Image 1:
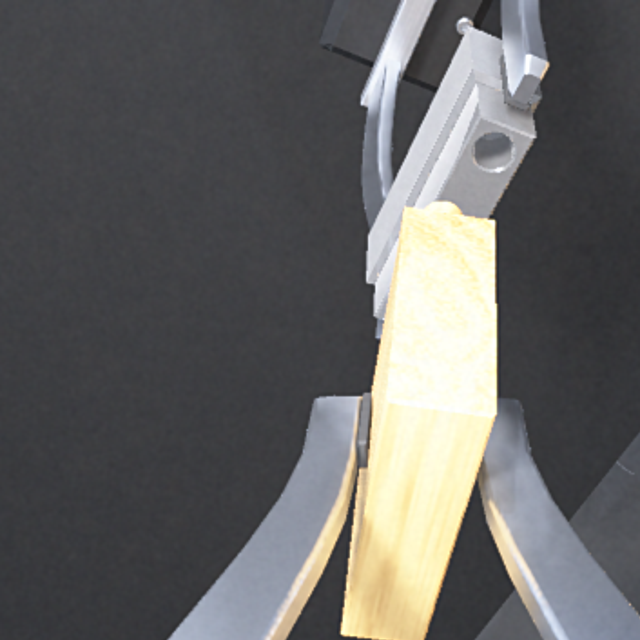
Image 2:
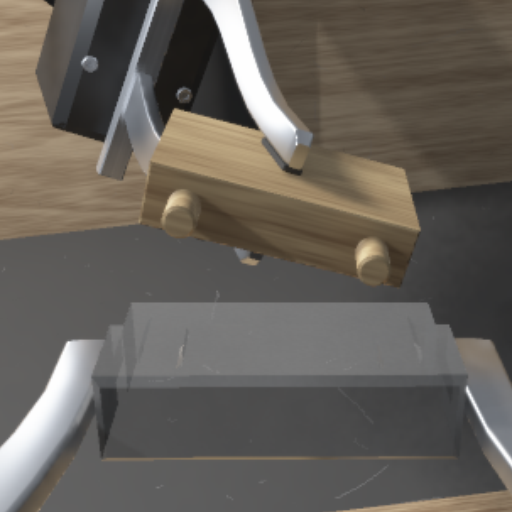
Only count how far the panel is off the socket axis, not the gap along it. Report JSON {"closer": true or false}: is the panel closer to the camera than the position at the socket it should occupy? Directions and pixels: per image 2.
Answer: {"closer": true}
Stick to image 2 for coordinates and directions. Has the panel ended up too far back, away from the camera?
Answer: No
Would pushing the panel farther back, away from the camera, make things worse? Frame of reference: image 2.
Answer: No
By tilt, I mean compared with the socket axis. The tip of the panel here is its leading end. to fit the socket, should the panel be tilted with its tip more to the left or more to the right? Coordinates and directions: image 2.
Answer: right
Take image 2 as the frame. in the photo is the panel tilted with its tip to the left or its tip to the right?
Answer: left
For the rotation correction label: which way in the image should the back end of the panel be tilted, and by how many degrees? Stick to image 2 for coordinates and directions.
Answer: Left, 2°
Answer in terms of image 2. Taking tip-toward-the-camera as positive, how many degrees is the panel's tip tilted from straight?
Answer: -3 degrees
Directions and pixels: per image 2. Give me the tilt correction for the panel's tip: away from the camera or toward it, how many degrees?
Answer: Toward the camera, 3°
